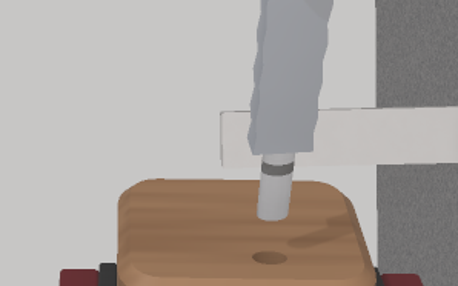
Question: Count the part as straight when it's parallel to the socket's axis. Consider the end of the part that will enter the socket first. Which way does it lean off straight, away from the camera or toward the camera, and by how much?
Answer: Away from the camera, 8°
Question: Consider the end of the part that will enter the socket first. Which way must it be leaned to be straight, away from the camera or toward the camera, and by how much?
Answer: Toward the camera, 8°
